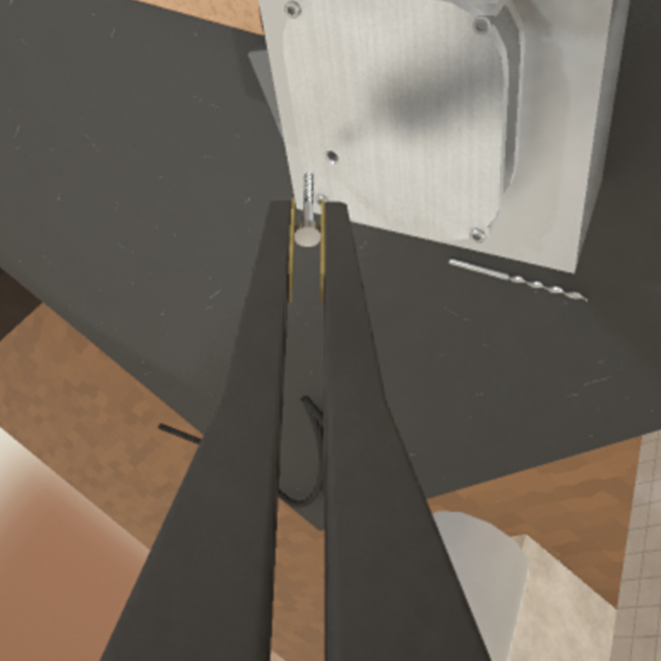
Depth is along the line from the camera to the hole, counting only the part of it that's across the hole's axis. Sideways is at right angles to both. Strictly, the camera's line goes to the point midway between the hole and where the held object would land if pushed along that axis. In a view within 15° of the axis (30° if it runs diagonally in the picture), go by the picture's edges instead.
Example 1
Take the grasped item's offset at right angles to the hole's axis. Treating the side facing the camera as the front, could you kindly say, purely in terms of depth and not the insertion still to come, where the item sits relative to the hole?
Behind it
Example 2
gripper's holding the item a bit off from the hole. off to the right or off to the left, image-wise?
to the left
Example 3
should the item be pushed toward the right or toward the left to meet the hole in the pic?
toward the right
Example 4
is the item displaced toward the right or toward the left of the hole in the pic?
toward the left
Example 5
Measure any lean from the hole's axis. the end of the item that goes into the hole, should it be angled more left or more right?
right
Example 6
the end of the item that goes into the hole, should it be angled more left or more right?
right
